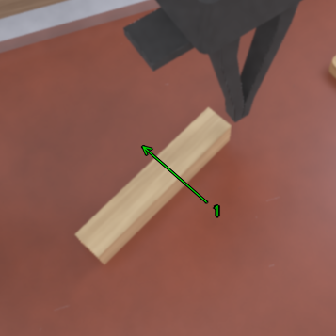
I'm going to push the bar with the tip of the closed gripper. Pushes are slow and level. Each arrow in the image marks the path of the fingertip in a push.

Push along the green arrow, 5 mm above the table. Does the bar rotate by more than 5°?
Yes
